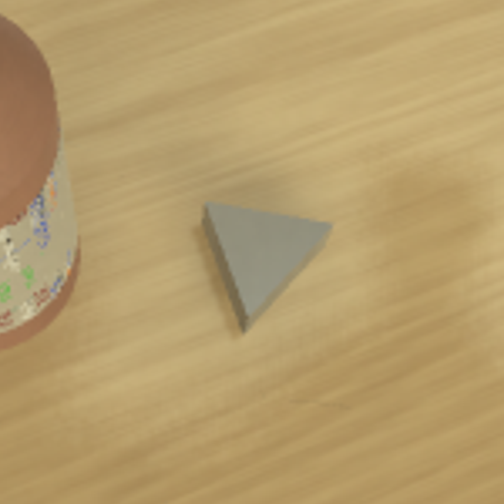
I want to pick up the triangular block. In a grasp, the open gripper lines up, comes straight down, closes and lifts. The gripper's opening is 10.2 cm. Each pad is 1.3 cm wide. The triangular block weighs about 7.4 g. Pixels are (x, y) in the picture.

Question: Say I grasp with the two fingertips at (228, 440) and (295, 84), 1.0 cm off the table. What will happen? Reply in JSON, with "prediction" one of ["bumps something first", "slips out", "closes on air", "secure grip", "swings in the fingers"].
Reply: {"prediction": "secure grip"}
